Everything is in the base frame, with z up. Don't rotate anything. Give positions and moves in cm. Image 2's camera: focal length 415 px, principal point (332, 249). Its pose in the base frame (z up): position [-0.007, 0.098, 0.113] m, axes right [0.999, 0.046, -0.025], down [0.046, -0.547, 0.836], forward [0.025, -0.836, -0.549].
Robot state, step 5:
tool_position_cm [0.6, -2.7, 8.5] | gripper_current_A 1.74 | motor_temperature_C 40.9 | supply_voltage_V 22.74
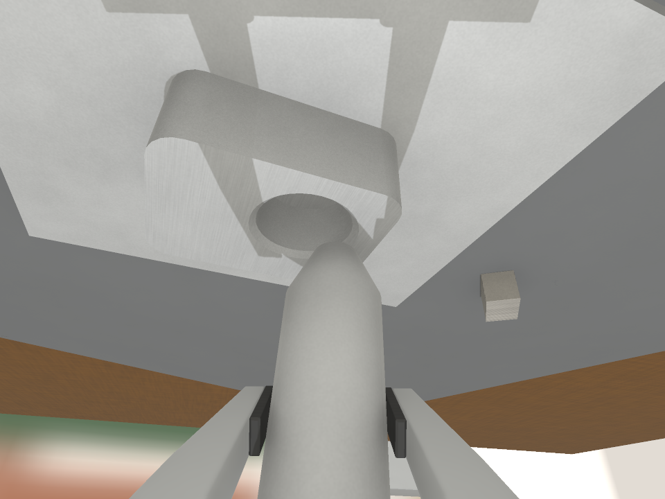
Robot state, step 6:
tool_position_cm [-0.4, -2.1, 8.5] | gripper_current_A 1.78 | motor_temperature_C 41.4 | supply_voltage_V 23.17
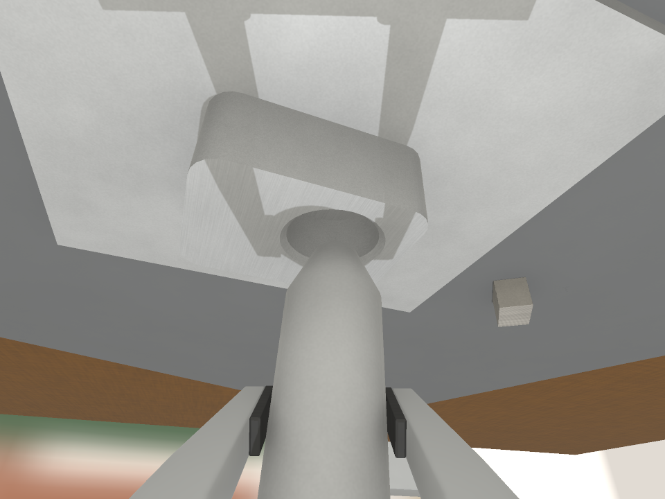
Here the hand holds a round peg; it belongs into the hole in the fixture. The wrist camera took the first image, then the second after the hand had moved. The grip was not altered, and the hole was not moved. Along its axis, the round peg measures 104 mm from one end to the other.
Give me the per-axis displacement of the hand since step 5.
[-1.0, 0.6, 0.0]
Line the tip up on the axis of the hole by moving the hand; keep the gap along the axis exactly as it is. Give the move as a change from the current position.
[-0.1, 0.7, 0.0]
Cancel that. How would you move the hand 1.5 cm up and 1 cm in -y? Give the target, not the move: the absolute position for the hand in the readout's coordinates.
[-0.4, -3.1, 10.0]
